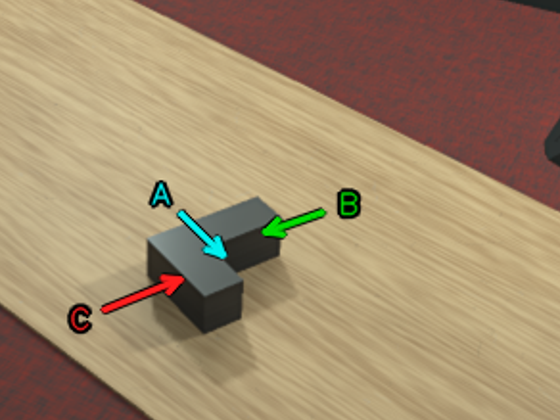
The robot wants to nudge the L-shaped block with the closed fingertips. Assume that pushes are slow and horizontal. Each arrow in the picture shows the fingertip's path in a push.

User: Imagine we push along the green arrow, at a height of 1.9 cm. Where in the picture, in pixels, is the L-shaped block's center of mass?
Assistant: (212, 260)

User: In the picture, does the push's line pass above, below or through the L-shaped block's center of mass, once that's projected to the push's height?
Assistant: Through it

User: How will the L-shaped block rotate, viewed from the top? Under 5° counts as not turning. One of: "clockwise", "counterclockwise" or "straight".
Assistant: straight
